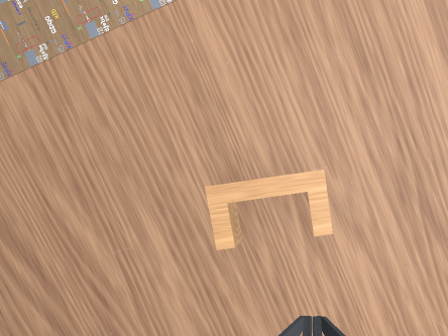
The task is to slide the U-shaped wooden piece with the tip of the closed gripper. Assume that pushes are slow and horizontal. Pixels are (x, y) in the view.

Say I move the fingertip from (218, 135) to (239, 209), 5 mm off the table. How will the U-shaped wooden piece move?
It slides, and turns counterclockwise by about 25° (seen from above).
